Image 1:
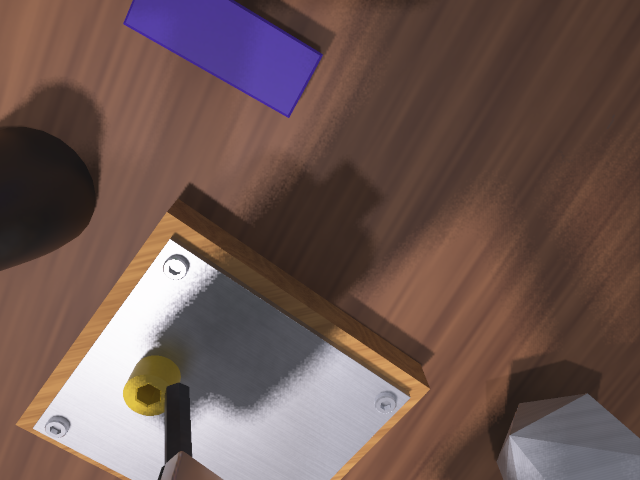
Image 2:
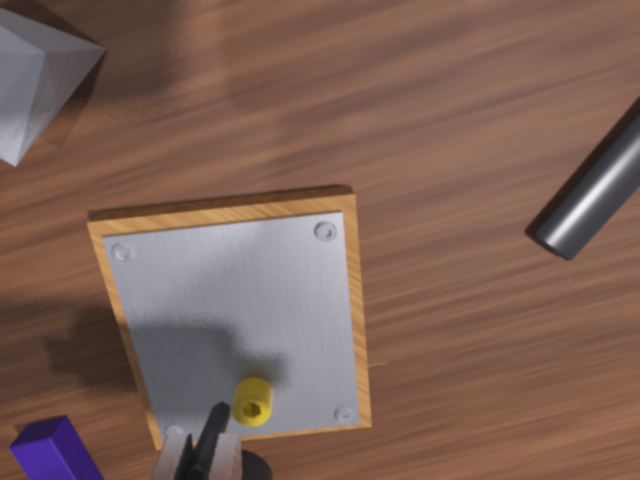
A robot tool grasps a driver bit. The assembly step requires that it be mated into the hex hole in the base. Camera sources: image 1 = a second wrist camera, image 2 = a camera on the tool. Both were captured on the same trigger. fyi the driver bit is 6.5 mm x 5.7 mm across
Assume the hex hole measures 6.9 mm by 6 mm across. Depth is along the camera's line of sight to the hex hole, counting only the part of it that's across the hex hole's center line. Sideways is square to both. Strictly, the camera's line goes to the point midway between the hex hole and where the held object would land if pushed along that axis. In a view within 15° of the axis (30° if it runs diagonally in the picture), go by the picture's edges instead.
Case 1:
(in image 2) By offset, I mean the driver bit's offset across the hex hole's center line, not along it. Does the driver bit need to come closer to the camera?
No.

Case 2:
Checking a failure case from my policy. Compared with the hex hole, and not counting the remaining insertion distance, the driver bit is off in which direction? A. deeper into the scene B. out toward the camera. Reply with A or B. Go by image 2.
B

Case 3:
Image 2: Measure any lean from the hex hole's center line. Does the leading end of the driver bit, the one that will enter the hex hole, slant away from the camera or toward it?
away

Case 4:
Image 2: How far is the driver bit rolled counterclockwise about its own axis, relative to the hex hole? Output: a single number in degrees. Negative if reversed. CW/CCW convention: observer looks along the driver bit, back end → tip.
-7.6

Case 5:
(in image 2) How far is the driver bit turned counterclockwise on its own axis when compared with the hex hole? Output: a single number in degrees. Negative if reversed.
-7.6
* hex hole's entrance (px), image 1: (148, 395)
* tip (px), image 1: (176, 389)
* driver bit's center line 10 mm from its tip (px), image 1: (177, 422)
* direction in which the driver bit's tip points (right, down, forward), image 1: [-0.24, -0.55, 0.80]
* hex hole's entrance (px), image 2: (251, 411)
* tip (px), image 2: (222, 410)
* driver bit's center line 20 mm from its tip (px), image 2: (210, 441)
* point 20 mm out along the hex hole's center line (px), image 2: (243, 460)
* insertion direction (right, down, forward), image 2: [-0.04, -0.34, 0.94]
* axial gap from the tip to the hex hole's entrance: 3.2 mm
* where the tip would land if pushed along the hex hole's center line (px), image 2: (223, 403)
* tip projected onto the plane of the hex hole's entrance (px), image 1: (179, 382)

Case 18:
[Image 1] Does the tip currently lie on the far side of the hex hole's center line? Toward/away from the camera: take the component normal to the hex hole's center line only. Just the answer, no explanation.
no

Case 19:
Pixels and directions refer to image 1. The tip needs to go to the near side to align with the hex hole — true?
no
